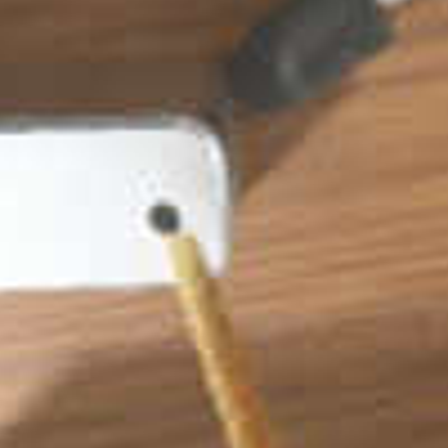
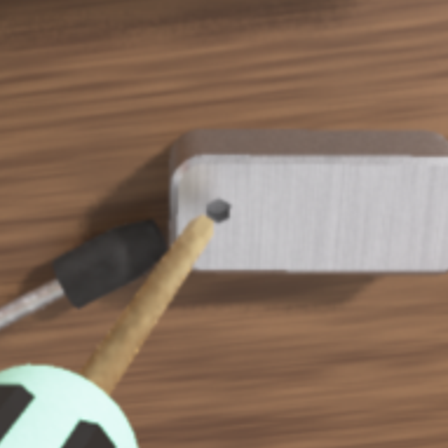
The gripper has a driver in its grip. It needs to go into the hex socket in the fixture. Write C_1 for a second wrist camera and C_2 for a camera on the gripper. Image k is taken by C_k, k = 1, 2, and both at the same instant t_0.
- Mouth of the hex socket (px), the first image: x=164, y=219
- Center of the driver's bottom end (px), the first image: x=183, y=246
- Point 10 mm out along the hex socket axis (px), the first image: x=157, y=254
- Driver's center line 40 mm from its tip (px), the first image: x=241, y=409
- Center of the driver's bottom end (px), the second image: x=202, y=226
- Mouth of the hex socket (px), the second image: x=218, y=211
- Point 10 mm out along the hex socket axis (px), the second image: x=221, y=228
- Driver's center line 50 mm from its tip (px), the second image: x=127, y=335
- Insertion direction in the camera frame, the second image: [0.01, -0.46, 0.89]
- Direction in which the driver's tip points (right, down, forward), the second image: [0.25, -0.45, 0.86]
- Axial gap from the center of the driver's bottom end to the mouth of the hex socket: 8.5 mm
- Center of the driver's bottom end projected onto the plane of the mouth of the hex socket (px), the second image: x=200, y=212
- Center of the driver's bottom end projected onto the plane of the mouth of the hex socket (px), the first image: x=188, y=216
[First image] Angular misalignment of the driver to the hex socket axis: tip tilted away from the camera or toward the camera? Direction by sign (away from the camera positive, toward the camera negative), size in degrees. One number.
5
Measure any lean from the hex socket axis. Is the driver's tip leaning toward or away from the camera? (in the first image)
It's leaning away from the camera.
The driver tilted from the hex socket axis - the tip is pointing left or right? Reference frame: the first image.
Left
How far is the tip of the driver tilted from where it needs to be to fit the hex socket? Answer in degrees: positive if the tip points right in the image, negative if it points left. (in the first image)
-13°
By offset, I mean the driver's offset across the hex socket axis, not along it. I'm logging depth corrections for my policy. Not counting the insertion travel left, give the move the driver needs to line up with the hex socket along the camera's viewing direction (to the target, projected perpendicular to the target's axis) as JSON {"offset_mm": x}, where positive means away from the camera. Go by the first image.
{"offset_mm": 1.3}
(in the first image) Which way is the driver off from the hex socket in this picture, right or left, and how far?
Right, 2.9 mm
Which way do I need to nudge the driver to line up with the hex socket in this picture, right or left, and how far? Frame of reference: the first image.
Left, 2.9 mm
